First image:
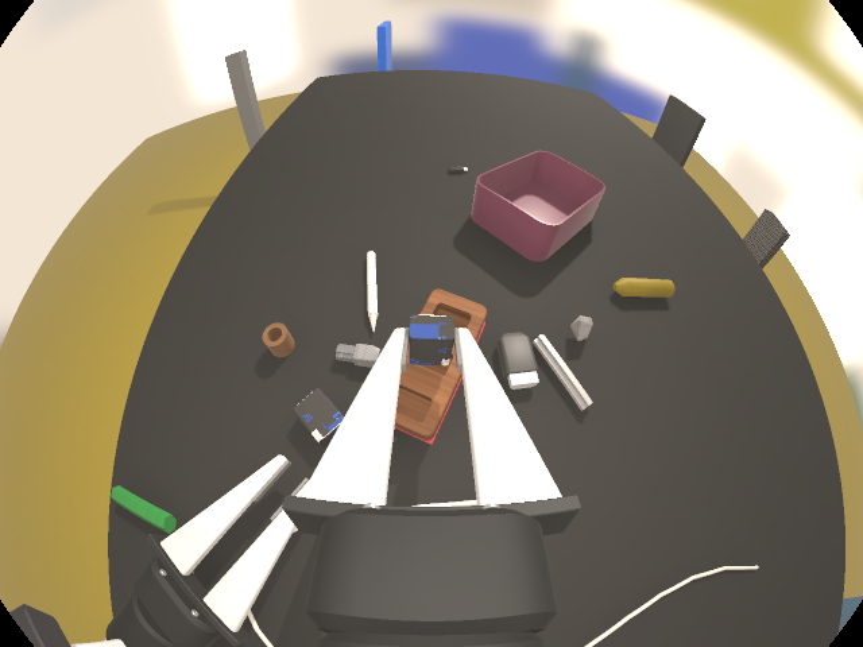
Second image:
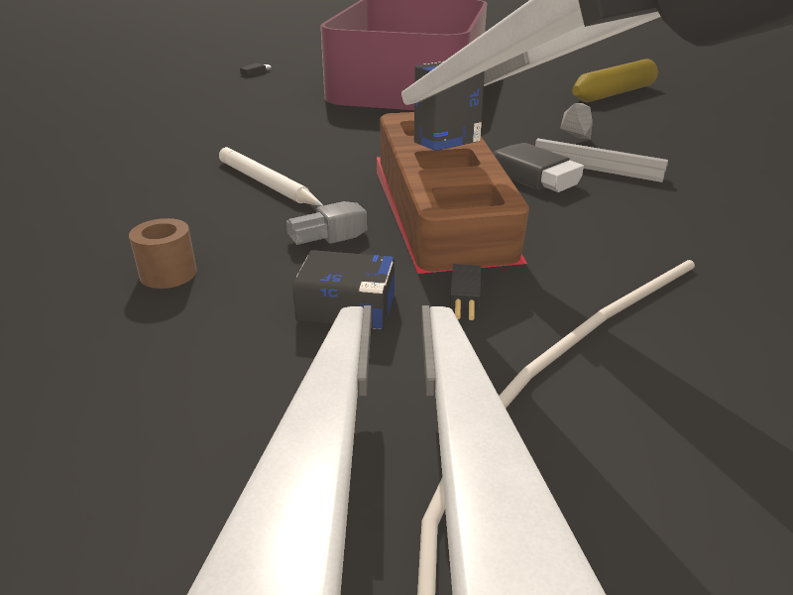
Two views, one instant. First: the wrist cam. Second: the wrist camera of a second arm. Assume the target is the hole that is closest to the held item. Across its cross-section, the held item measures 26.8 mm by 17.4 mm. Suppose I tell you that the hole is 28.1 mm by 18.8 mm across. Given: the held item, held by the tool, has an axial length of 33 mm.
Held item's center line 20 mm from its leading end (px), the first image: (431, 338)
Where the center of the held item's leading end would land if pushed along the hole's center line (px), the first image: (429, 359)
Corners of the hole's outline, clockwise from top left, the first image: (418, 339), (454, 354), (444, 377), (407, 361)
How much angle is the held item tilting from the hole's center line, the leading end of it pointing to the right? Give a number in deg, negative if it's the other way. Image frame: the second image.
+2.2
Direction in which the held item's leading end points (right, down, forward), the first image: [-0.06, 0.58, 0.81]
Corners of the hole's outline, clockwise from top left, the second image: (413, 151), (471, 147), (482, 165), (421, 169)
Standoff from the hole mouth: 9.0 mm
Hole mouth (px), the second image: (447, 158)
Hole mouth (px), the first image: (431, 358)
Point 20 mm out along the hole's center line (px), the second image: (450, 116)
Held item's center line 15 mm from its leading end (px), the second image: (448, 107)
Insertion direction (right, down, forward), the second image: [-0.02, 0.79, 0.62]
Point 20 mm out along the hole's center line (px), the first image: (431, 346)
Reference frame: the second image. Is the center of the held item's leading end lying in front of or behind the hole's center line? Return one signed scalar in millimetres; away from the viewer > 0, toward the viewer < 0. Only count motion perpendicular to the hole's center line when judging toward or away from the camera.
-1.3
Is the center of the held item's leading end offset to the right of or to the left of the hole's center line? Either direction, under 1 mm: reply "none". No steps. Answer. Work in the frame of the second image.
none
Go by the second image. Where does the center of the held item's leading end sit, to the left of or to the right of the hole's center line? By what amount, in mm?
0.5 mm left
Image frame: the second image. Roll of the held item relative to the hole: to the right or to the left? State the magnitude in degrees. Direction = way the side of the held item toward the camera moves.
24.4 deg right
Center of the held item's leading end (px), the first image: (429, 354)
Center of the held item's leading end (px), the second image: (447, 141)
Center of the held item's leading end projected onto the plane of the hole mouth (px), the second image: (445, 159)
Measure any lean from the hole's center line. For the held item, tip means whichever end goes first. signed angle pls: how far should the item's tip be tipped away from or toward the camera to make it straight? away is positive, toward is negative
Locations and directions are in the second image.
+7.9°
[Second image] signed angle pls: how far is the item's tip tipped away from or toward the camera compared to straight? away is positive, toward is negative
-7.9°
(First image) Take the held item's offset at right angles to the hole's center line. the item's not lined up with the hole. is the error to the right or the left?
to the left
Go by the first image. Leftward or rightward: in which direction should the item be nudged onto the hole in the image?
Rightward
